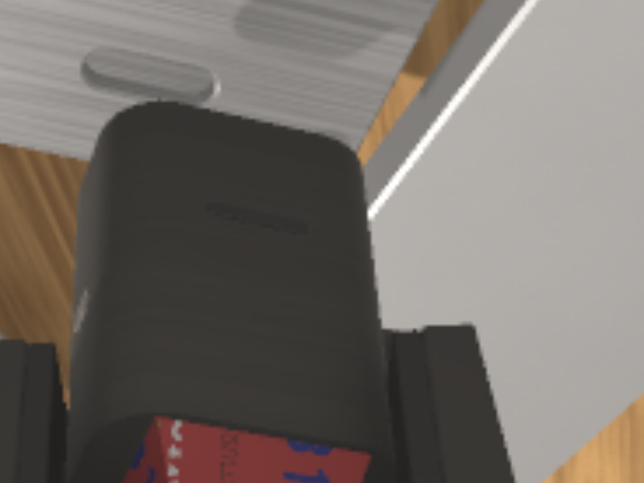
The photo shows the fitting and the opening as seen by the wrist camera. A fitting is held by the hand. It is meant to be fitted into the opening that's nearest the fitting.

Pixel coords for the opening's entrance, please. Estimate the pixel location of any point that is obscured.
x=150, y=79

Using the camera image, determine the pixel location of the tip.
x=216, y=130

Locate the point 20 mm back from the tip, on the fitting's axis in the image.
x=222, y=286

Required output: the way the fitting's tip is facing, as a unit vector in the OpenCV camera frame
[0.01, -0.79, 0.61]

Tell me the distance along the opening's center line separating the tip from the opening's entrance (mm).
5.8

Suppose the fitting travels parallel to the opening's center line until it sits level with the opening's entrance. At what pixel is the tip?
x=215, y=89

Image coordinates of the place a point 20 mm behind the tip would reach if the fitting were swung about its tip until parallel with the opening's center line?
x=222, y=286

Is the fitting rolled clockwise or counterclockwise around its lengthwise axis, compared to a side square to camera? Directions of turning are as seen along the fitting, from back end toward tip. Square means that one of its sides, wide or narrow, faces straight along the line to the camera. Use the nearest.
Clockwise

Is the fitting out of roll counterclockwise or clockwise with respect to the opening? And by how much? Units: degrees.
1° clockwise

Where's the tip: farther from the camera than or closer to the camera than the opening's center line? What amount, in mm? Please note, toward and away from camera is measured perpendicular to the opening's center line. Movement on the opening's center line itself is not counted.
1.5 mm farther

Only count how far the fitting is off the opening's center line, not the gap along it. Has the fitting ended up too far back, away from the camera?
Yes
